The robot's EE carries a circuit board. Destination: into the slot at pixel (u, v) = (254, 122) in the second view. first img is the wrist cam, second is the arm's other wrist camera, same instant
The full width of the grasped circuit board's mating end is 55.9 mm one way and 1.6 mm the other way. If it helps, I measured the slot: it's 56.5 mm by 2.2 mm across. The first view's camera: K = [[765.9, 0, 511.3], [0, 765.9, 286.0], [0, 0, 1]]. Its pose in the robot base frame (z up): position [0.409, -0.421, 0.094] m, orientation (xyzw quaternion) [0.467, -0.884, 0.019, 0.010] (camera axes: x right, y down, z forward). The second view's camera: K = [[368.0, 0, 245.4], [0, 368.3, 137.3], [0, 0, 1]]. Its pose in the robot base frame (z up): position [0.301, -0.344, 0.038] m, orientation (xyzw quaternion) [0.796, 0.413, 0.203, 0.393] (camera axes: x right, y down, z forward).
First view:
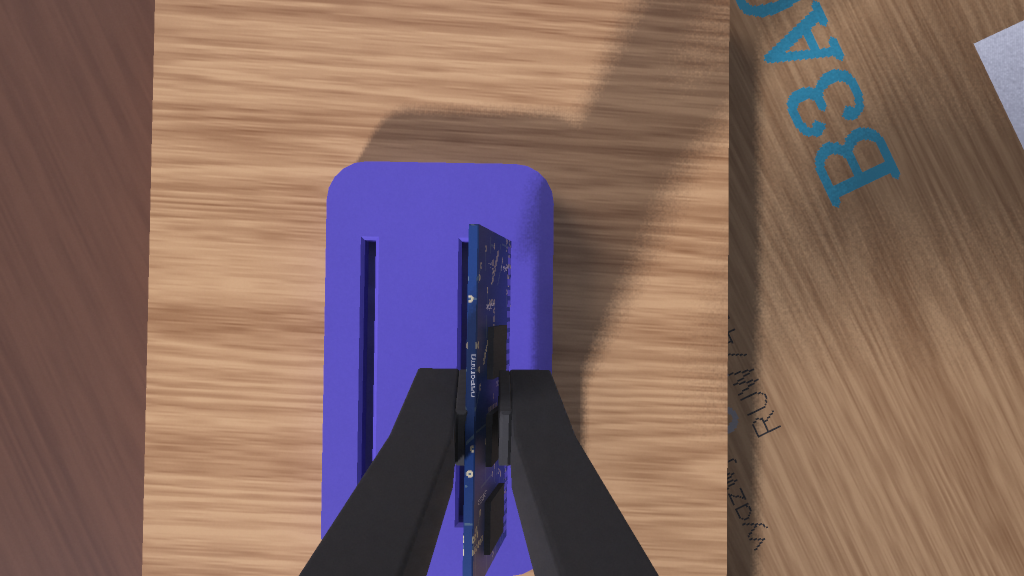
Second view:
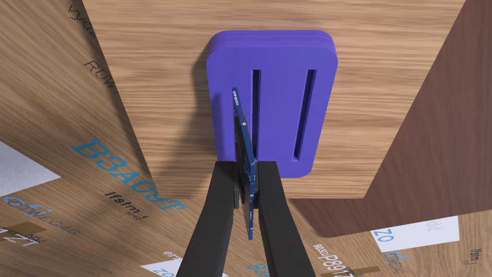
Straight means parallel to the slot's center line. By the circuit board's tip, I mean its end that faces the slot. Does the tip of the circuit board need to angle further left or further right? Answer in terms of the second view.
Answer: Further right
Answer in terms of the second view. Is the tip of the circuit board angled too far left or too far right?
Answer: Too far left
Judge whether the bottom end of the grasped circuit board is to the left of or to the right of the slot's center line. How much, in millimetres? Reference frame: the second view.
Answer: Left, 7.7 mm
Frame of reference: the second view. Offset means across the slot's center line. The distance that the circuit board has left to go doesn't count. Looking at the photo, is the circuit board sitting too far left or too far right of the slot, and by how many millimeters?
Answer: Too far left, 7.7 mm
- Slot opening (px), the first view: (465, 381)
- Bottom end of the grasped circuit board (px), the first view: (504, 387)
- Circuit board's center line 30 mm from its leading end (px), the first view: (473, 408)
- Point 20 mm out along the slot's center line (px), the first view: (462, 393)
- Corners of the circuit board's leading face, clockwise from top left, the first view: (503, 245), (511, 245), (506, 531), (498, 530)
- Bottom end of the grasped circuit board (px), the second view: (236, 137)
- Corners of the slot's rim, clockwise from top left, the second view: (252, 71), (259, 71), (256, 160), (251, 160)
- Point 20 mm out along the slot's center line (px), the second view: (255, 163)
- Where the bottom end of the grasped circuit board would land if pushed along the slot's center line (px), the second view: (236, 122)
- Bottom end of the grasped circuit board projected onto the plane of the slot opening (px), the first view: (503, 383)
